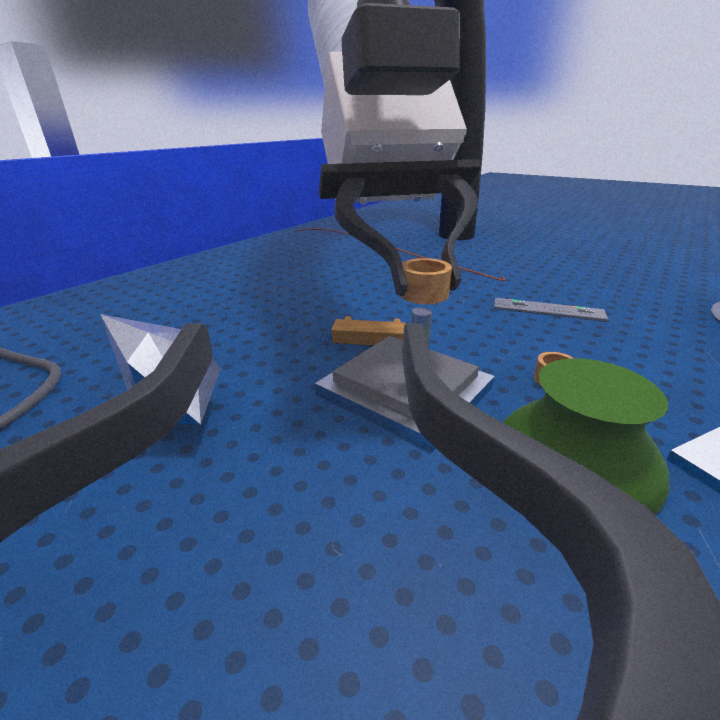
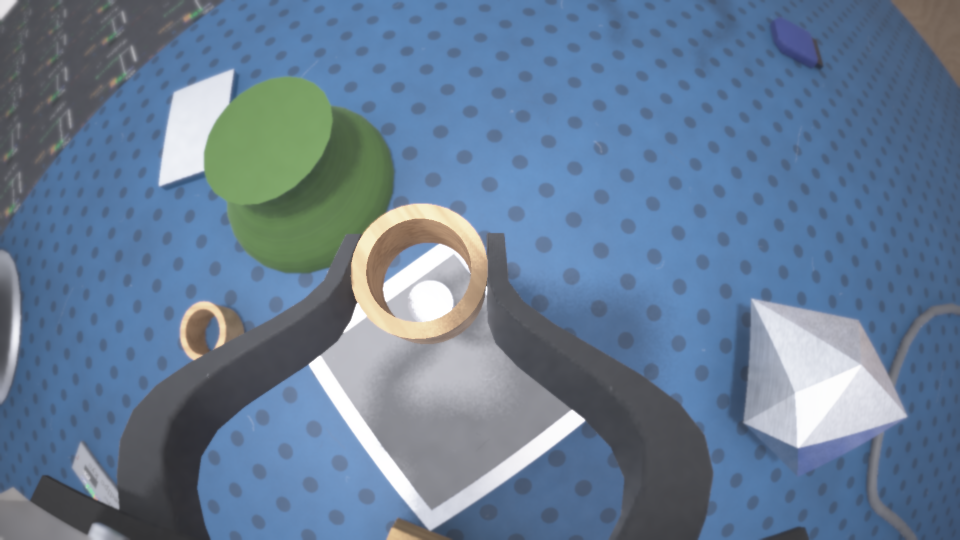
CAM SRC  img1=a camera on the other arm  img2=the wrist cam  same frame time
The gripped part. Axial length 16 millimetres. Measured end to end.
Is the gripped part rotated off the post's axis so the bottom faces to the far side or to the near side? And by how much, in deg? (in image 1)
far side, 0.6°
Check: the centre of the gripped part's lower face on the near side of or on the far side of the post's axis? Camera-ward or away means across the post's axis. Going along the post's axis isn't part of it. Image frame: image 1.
near side
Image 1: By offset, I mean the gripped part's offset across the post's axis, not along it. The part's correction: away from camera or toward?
Away from the camera.
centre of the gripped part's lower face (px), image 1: (424, 294)
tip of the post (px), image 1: (422, 311)
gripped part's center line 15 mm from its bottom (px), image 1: (425, 267)
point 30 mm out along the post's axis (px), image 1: (425, 258)
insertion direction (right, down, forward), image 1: [0.01, 0.86, 0.51]
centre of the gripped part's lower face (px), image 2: (427, 285)
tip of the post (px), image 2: (430, 303)
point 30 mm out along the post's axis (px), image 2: (411, 277)
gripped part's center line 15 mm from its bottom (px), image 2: (418, 269)
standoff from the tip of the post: 10.7 mm
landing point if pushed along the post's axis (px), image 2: (432, 293)
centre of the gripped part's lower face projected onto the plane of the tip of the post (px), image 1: (422, 313)
